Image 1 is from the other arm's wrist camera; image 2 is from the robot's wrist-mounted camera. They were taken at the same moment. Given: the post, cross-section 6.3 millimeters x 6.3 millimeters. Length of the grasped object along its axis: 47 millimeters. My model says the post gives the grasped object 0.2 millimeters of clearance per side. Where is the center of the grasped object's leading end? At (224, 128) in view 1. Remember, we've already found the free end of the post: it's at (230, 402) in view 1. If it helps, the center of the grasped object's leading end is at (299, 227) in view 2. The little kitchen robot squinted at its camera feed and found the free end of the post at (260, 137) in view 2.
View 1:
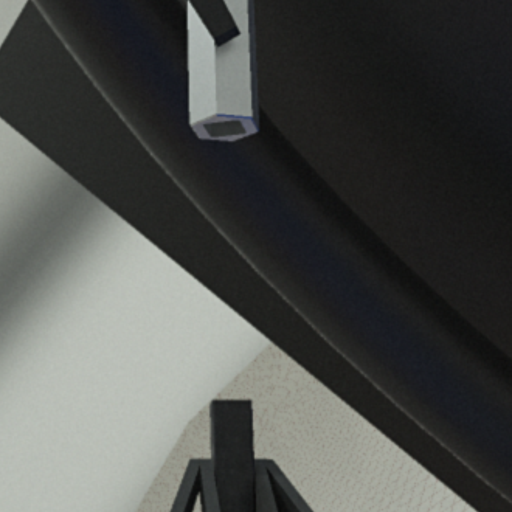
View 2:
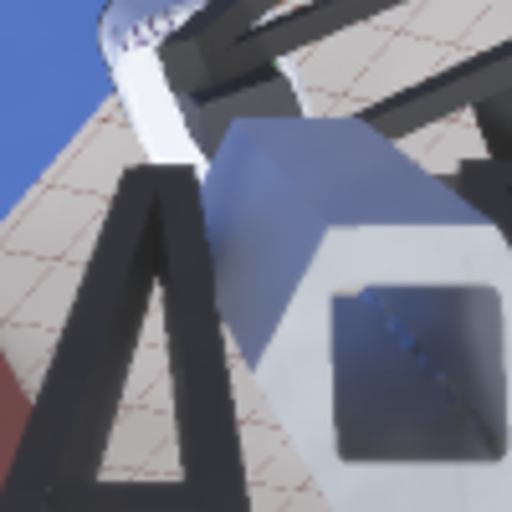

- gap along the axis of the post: 48.6 mm
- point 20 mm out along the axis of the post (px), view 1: (226, 281)
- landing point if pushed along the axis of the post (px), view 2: (227, 137)
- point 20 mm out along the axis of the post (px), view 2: (289, 168)
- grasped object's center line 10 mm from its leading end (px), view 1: (223, 78)
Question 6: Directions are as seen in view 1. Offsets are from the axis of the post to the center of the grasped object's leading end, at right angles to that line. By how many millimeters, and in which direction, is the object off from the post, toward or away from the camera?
2.1 mm away from the camera
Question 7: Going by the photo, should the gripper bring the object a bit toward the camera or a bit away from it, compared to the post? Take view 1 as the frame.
A bit toward the camera, 2.1 mm.
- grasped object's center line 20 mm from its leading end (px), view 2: (342, 279)
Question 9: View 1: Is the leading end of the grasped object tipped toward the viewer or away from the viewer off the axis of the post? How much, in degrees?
0.0°
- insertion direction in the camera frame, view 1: [0.00, 0.94, -0.35]
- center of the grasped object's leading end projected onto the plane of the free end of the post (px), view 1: (233, 404)
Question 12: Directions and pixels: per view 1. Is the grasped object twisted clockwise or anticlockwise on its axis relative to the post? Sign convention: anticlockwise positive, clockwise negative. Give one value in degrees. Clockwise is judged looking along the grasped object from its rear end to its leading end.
-18.3
